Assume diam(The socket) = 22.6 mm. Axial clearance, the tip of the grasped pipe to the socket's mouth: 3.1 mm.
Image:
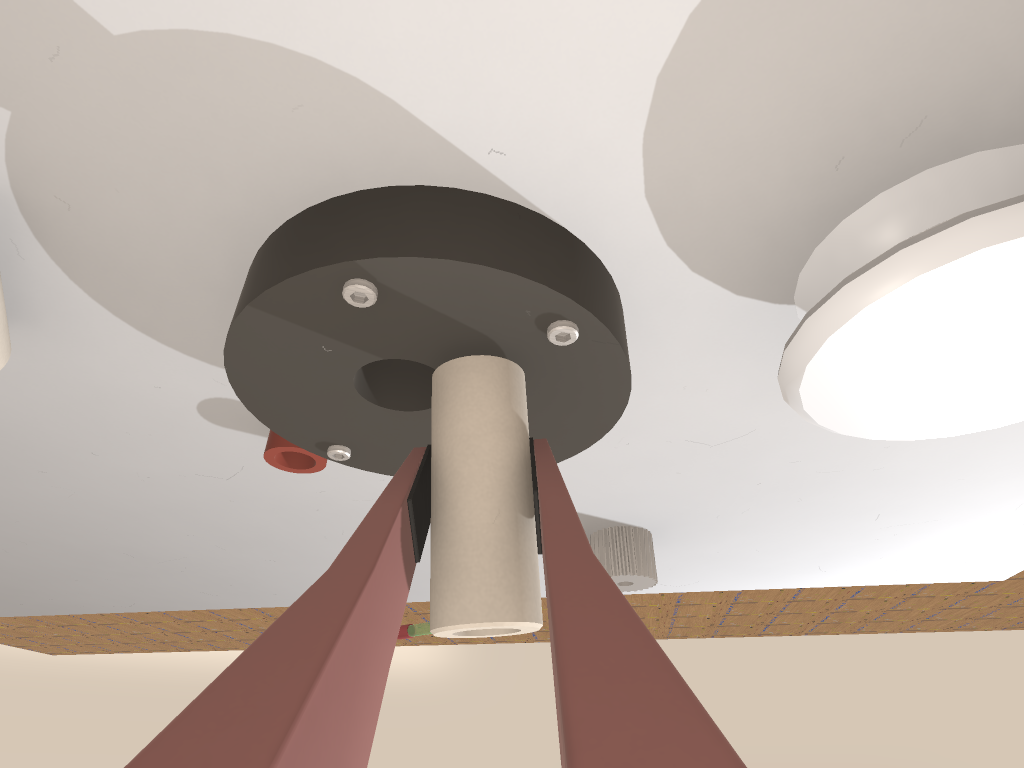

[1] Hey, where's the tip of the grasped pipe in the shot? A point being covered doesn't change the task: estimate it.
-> [478, 378]
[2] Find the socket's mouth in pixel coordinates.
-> [402, 386]
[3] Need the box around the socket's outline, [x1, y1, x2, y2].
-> [353, 359, 449, 411]
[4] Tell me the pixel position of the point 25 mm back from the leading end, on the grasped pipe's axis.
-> [482, 486]
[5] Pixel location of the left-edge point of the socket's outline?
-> [353, 382]
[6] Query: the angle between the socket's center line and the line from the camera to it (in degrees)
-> 57
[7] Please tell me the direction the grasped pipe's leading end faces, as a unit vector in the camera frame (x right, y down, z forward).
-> [-0.05, -0.89, 0.46]
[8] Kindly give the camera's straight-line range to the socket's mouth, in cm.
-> 14.4 cm
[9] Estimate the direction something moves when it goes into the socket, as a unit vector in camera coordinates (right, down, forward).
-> [0.00, -0.84, 0.55]
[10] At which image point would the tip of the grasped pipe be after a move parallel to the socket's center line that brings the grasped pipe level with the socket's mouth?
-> [479, 367]
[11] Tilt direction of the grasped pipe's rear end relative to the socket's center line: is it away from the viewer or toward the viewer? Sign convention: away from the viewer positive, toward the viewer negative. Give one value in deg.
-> 5
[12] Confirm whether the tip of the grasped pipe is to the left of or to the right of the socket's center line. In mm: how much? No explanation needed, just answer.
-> 17.3 mm right
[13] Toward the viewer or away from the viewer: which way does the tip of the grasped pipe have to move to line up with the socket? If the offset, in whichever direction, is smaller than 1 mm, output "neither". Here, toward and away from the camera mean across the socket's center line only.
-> away
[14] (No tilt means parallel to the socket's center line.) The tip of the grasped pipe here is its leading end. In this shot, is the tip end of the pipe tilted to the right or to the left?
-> It's tilted to the left.
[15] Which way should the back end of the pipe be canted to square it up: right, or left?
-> It should be canted left.
